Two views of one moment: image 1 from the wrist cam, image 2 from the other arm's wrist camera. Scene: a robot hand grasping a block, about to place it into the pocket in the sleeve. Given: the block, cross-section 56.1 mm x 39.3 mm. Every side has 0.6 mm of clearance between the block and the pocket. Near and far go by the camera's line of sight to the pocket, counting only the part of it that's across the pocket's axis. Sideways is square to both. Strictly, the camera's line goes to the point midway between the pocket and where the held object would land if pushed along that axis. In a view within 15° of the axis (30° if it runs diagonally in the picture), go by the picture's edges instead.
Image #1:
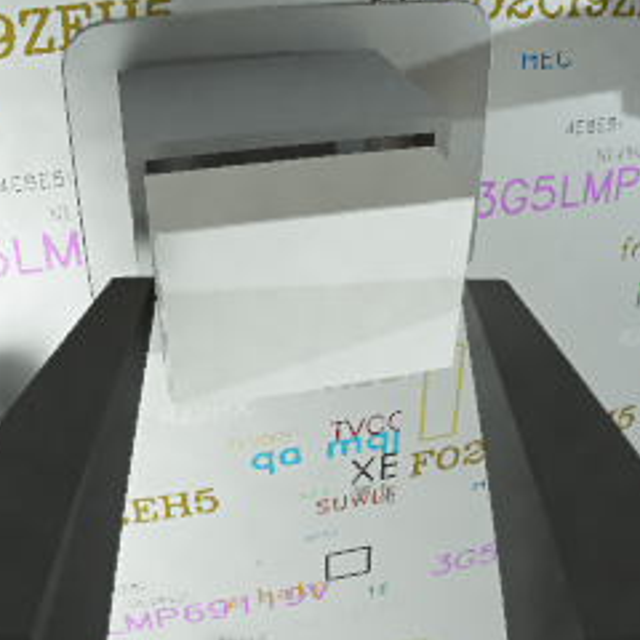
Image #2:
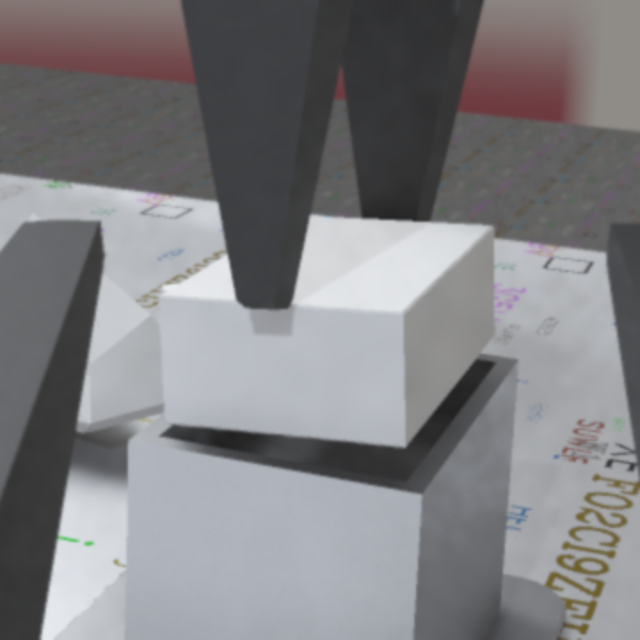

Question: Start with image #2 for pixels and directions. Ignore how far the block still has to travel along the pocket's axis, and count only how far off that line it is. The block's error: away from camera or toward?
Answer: Away from the camera.
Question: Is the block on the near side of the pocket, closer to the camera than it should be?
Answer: No
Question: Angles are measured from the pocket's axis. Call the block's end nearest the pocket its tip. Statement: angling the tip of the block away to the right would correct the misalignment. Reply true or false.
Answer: false
